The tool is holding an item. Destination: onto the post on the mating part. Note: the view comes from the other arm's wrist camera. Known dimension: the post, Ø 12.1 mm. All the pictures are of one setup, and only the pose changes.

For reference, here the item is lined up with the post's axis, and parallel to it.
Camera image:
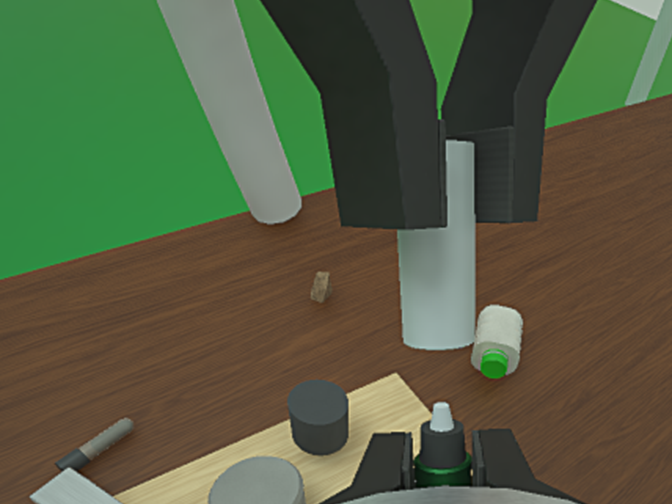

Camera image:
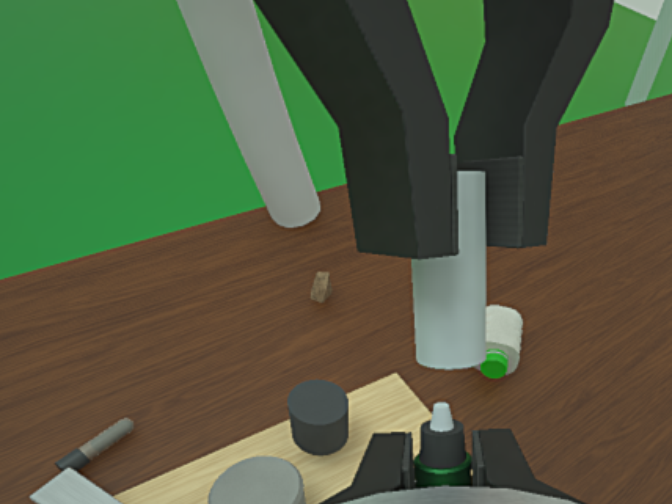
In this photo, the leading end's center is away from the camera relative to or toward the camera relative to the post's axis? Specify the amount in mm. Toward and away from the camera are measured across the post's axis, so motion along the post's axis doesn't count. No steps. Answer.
Away, 2.7 mm
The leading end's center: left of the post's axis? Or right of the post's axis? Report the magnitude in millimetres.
Right, 2.7 mm
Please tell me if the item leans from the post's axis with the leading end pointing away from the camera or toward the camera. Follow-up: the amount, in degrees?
Away, 0.2°

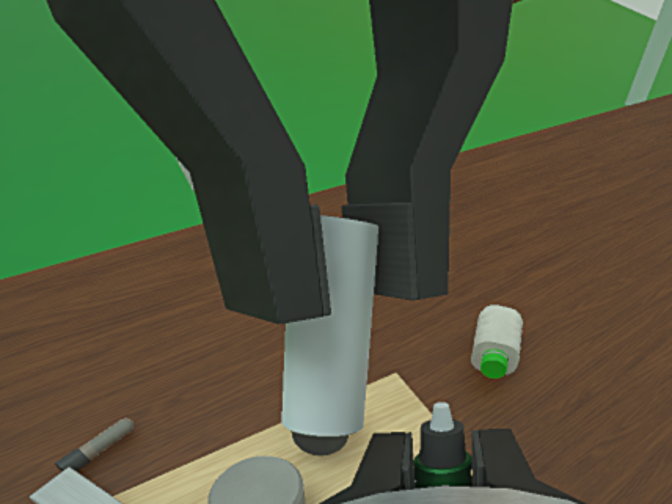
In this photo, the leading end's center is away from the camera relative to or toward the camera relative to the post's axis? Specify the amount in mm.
Toward, 13.7 mm
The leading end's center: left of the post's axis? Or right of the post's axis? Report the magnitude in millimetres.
Left, 27.1 mm
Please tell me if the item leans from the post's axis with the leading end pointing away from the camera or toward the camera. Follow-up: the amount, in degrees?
Toward, 6.8°

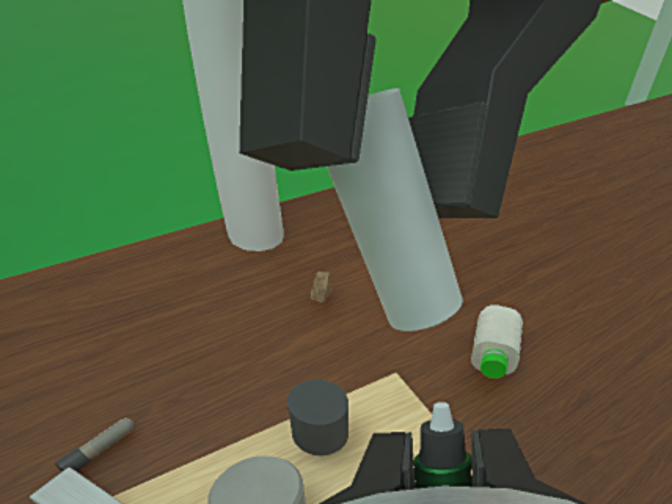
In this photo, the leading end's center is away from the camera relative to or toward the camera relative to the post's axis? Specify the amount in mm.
Toward, 4.9 mm
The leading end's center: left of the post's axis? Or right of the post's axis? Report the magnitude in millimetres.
Left, 2.8 mm
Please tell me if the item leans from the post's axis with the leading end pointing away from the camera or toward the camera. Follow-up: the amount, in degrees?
Away, 14.7°

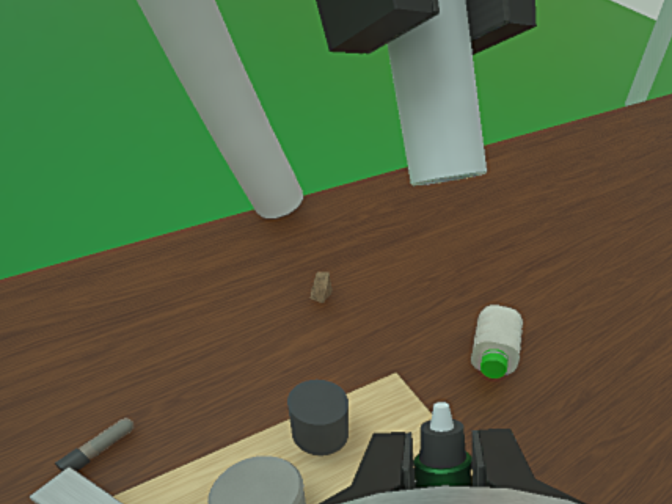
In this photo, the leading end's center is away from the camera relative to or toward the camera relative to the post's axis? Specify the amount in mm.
Away, 5.4 mm
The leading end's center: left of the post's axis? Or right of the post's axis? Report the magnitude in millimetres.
Right, 3.2 mm
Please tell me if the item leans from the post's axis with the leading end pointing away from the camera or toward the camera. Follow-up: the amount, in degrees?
Toward, 0.8°

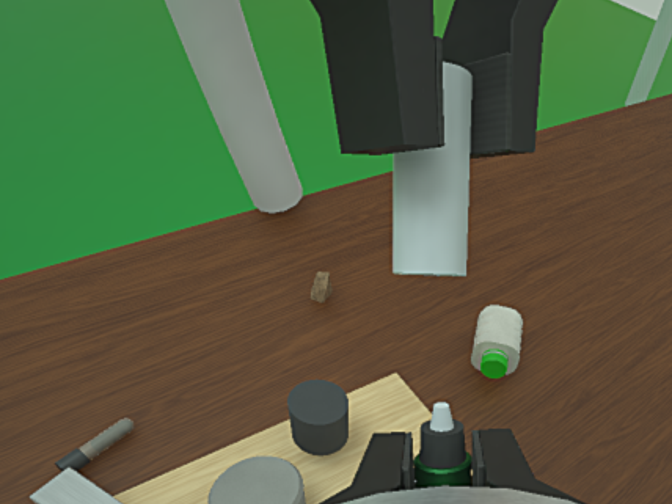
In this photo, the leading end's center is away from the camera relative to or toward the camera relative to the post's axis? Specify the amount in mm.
Away, 4.7 mm
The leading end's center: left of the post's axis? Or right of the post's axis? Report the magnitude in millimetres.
Left, 1.7 mm
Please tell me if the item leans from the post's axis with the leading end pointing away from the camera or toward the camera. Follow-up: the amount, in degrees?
Toward, 8.1°

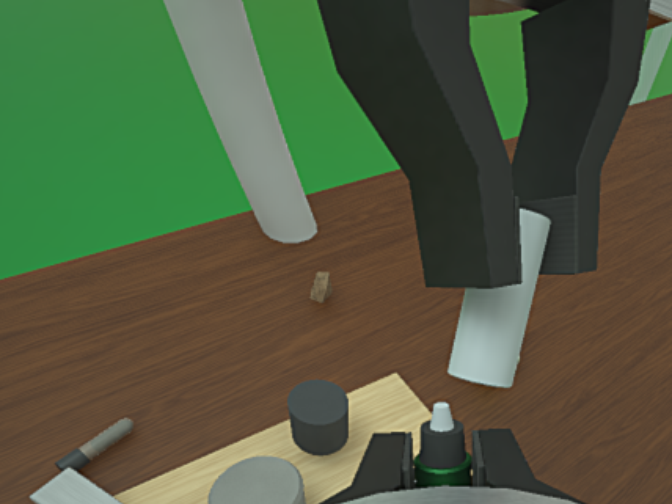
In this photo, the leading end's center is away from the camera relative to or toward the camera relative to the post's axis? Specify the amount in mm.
Away, 8.5 mm
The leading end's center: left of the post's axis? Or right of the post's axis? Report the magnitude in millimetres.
Right, 9.8 mm
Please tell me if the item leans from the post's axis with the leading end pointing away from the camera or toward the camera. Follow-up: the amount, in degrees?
Toward, 11.4°

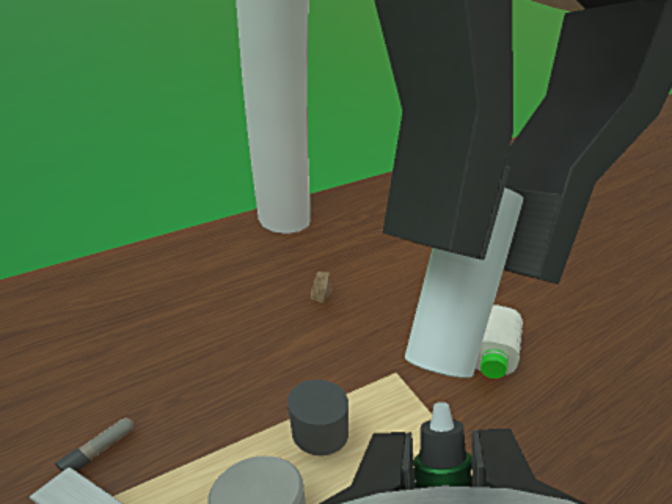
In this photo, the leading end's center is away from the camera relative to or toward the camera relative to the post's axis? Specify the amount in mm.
Away, 0.6 mm
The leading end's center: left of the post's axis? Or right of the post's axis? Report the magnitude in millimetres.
Left, 0.3 mm
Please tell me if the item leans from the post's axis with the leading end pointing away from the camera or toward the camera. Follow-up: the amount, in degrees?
Toward, 6.8°
